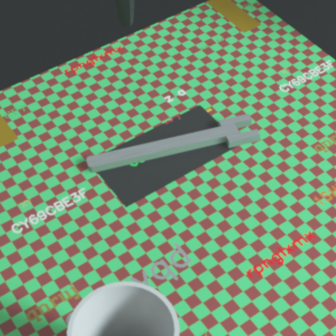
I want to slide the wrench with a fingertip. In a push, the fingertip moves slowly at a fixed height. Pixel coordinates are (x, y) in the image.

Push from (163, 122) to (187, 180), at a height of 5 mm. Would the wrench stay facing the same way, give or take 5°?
No.
